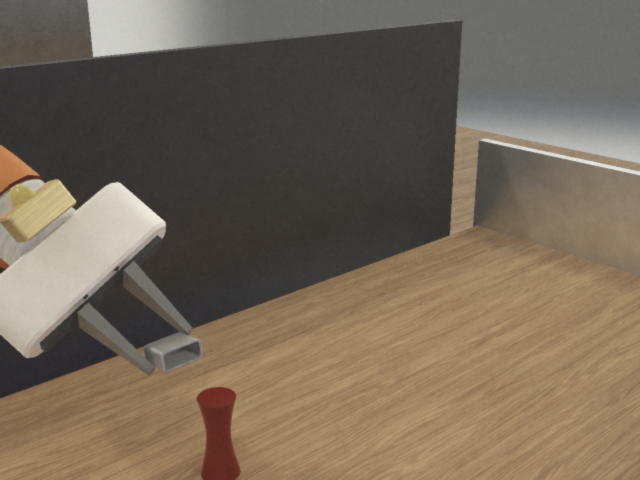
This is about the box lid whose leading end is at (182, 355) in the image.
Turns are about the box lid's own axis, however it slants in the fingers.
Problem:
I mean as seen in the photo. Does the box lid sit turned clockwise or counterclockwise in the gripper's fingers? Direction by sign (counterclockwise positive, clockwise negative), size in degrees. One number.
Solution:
-26
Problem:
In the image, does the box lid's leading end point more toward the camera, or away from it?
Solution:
toward
